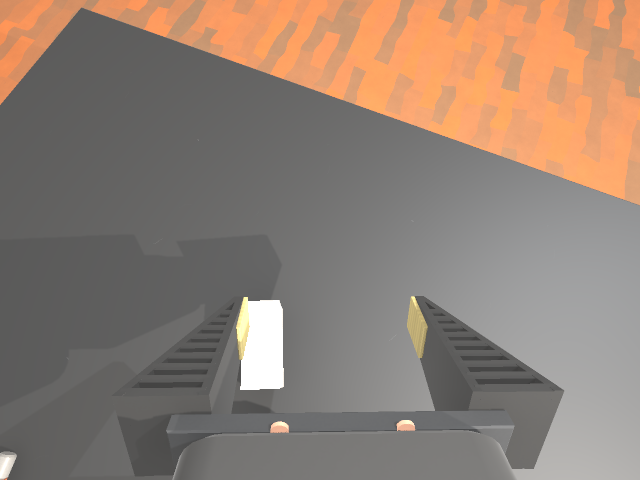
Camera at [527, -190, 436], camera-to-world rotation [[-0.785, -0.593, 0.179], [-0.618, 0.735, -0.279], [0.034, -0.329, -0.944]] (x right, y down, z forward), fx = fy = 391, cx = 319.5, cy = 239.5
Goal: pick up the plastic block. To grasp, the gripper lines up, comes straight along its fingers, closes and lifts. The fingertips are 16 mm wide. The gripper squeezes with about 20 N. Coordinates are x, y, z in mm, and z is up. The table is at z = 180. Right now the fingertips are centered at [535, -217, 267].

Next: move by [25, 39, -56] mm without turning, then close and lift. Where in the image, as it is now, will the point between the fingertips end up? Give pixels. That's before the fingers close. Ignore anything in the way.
[245, 354]

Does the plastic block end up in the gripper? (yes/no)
yes
